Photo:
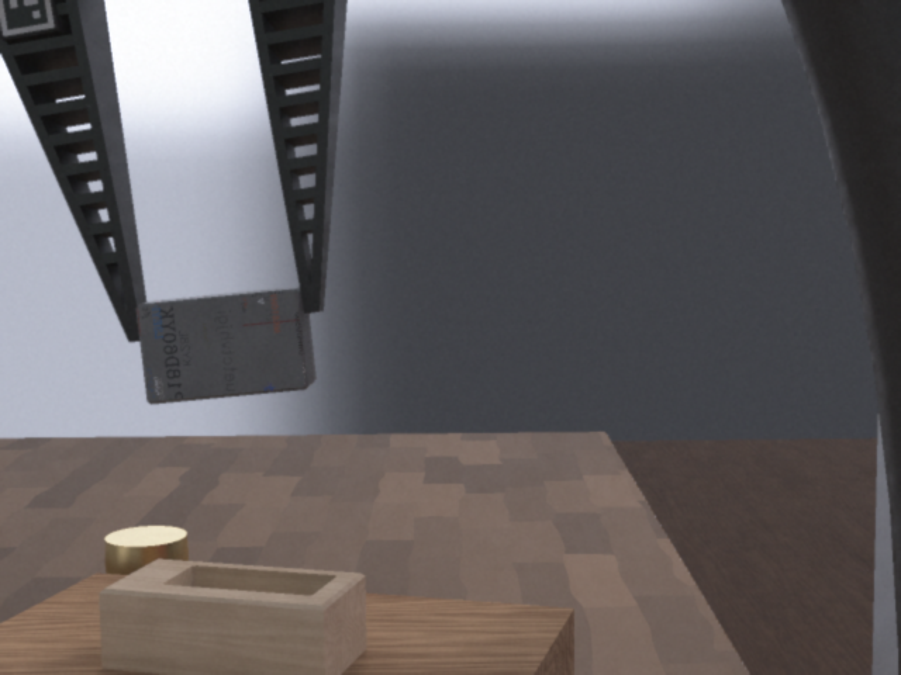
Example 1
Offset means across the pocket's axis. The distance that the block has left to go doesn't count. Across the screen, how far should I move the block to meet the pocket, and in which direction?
3.3 mm to the right

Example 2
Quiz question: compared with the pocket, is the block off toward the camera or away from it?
Away from it

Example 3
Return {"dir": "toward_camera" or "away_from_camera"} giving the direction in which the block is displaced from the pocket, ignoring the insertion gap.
{"dir": "away_from_camera"}

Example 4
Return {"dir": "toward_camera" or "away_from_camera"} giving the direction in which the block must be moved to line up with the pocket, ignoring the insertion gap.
{"dir": "toward_camera"}

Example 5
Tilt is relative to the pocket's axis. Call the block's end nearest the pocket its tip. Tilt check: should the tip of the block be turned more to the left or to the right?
left

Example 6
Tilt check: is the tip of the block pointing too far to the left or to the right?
right

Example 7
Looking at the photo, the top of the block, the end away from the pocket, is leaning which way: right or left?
left

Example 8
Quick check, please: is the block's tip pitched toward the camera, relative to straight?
Yes

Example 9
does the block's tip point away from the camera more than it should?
no

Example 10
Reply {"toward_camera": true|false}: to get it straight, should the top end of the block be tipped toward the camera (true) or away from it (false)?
{"toward_camera": true}
